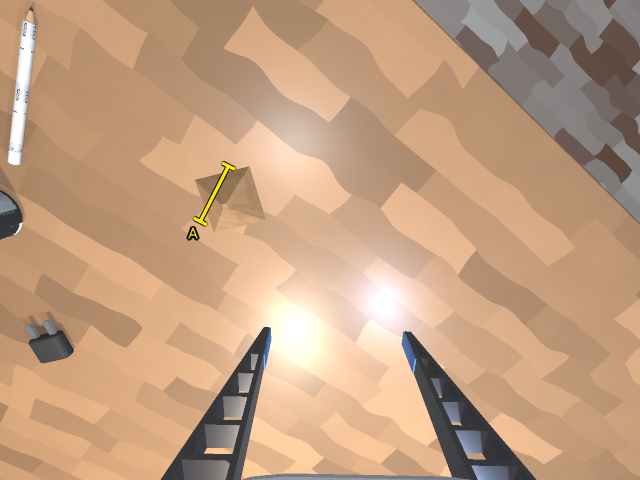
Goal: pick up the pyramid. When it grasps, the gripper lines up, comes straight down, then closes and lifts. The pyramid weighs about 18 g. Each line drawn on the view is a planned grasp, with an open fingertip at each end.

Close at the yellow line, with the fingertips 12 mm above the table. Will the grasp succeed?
No.
